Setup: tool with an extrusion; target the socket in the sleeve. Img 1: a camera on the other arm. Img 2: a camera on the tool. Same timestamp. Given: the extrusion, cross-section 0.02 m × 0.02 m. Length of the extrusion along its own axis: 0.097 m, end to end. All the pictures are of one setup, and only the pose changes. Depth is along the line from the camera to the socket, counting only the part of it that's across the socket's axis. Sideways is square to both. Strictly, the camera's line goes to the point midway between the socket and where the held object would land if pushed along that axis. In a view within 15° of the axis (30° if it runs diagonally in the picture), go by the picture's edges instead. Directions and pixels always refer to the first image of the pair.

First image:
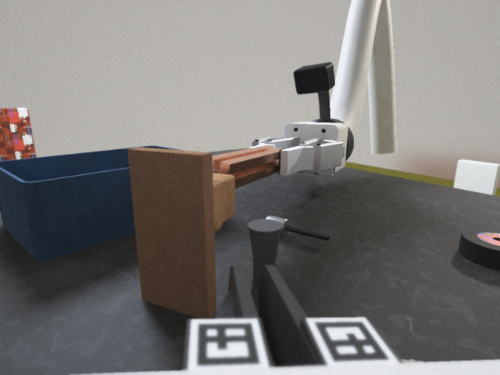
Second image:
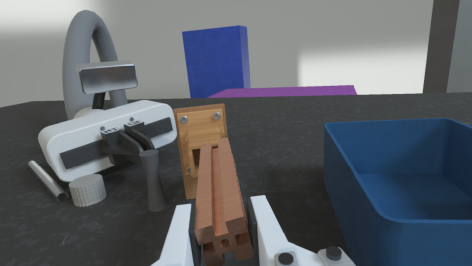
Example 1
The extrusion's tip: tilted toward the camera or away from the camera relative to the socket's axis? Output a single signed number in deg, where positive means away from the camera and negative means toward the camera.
+3
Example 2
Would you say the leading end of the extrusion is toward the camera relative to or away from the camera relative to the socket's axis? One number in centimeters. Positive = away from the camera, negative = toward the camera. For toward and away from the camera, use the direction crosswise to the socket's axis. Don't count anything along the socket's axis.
+0.35
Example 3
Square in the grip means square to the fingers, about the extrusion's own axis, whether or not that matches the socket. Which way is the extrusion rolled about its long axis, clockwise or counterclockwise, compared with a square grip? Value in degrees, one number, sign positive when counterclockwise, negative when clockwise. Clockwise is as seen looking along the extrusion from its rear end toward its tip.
+9
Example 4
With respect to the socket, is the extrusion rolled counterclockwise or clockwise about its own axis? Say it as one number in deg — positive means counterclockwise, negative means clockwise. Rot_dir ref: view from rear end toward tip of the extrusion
+9
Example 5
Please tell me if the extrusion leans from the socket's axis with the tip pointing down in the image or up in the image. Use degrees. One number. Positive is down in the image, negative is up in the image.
-3
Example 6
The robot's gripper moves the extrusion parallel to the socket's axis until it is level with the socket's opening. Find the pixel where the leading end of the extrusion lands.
(205,178)
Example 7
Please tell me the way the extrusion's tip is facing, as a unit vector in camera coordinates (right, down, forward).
[-0.49, 0.20, -0.85]

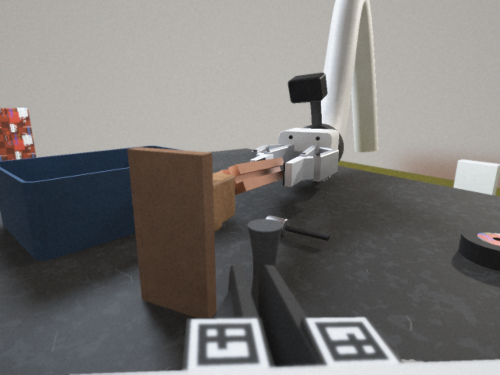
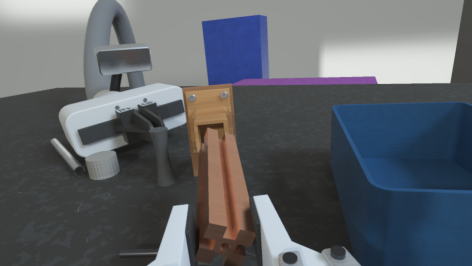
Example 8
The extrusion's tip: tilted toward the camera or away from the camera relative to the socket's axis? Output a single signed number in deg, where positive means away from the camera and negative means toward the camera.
-3
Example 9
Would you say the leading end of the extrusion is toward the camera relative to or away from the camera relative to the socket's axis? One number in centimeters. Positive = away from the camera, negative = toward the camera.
+0.21
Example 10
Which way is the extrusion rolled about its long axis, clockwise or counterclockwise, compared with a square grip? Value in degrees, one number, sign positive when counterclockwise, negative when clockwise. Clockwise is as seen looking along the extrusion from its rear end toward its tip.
-24
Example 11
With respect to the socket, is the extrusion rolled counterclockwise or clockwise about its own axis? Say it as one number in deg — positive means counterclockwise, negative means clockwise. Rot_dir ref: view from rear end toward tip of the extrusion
-24
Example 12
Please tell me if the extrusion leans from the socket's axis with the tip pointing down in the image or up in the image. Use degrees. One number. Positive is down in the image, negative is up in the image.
-5
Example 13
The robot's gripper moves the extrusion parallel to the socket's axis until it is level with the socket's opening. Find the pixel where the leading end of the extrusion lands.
(212,190)
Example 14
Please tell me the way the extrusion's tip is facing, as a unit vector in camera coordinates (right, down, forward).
[-0.42, 0.14, -0.90]

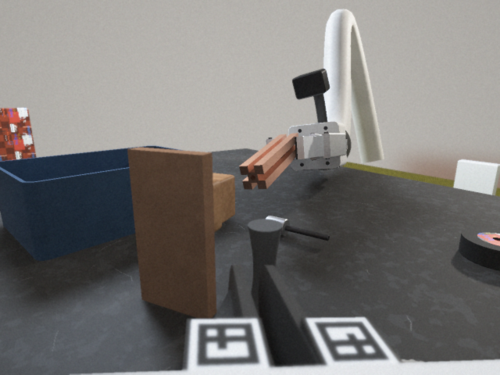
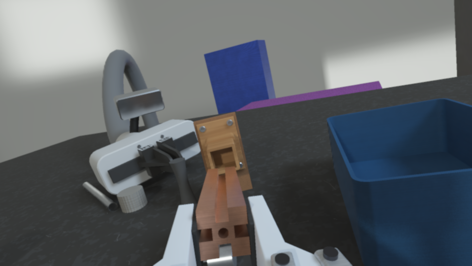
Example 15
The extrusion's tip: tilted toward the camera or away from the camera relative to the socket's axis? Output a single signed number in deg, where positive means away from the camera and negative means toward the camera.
+4
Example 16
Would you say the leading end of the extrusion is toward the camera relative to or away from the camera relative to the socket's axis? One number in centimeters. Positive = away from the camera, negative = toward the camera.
-0.21
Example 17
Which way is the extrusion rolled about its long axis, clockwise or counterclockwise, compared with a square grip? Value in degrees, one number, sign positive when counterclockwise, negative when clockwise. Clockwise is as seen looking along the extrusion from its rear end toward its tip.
0
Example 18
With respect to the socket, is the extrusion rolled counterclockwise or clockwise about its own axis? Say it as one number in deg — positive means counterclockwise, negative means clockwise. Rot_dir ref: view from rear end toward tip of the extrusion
-8
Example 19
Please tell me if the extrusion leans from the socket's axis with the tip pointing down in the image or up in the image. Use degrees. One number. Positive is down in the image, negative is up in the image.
+9
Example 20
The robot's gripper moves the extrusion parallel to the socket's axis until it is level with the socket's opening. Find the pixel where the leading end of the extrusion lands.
(220,193)
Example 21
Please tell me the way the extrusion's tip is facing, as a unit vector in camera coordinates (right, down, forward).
[-0.40, 0.39, -0.83]

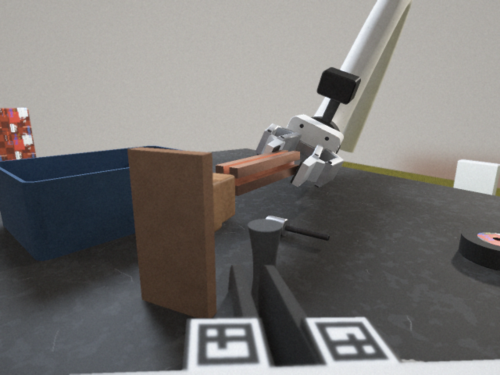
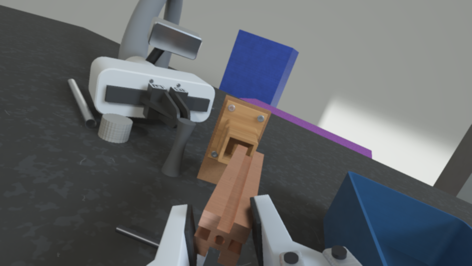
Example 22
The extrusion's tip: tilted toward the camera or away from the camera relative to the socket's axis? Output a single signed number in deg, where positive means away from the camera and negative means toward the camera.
+9
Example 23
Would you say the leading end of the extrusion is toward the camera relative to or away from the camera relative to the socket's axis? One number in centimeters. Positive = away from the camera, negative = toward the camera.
+0.32
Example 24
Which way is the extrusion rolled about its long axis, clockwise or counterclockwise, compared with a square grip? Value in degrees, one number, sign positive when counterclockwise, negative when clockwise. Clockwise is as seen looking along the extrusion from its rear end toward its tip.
-25
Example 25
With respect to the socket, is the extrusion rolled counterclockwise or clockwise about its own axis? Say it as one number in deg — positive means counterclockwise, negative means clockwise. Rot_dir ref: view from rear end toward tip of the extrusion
0
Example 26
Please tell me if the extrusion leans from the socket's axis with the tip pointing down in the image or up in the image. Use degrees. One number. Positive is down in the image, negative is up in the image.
-5
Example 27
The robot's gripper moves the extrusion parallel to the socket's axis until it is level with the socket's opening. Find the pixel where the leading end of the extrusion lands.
(209,187)
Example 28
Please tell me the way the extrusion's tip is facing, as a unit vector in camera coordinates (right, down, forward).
[-0.57, 0.21, -0.80]

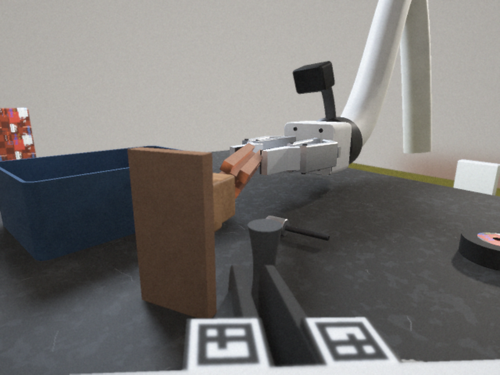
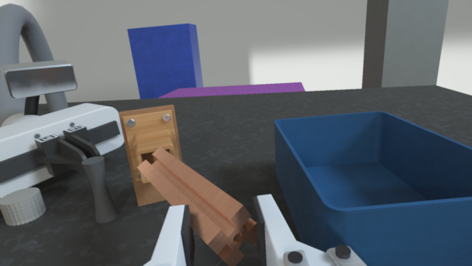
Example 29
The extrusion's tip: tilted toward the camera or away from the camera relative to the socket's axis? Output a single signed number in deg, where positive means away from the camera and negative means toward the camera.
-13
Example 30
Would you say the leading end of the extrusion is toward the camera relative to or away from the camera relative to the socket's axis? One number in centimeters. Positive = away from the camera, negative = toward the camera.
-0.25
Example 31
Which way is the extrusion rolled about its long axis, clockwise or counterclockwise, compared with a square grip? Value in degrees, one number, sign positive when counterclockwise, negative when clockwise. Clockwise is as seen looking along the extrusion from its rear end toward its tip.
+29
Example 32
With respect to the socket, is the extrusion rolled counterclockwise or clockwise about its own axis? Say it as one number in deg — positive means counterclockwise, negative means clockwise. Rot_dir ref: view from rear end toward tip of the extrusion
+29
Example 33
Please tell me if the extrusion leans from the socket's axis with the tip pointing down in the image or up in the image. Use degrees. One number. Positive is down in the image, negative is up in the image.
+7
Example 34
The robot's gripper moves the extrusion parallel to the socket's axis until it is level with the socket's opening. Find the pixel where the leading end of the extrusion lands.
(216,185)
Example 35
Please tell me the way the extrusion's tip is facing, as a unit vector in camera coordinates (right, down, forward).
[-0.17, 0.26, -0.95]
